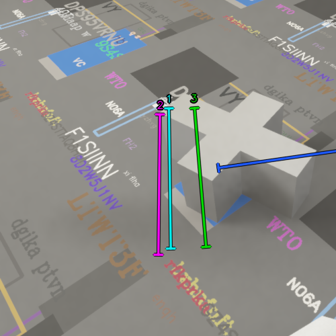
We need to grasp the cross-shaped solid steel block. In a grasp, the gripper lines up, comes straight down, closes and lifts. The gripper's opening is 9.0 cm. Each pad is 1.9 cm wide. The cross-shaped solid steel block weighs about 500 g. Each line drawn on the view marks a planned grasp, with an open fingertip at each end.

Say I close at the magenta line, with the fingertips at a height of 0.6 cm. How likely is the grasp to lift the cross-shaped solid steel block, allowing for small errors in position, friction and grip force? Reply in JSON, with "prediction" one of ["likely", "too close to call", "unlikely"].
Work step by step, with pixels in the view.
Open fingertips: (159, 114) and (158, 254)
Way in: clear.
The fingers overlap it by 2.4 cm from their tips.
They meet a corner or a slope.
That's too steep for friction to hold.
Answer: {"prediction": "unlikely"}
